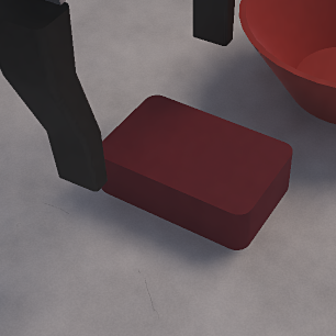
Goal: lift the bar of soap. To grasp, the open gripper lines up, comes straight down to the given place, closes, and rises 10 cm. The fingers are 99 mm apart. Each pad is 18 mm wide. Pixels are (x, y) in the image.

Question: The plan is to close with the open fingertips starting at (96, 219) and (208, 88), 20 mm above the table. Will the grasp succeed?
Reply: Yes.
